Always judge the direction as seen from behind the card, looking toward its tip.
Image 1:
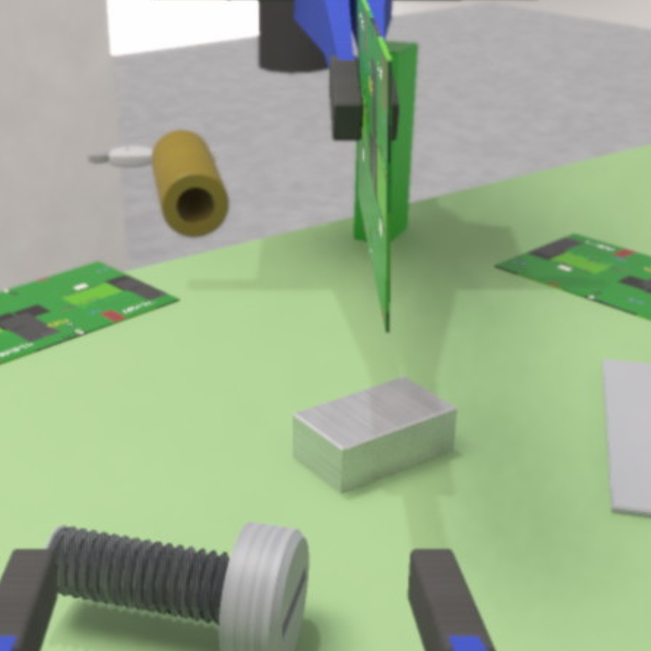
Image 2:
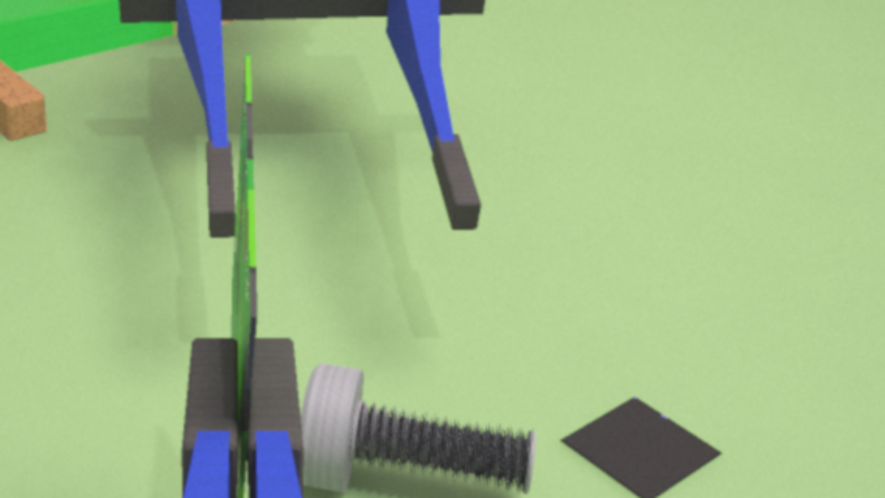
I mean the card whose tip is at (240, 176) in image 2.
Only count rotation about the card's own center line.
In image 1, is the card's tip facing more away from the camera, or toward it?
toward

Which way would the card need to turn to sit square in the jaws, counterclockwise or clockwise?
counterclockwise
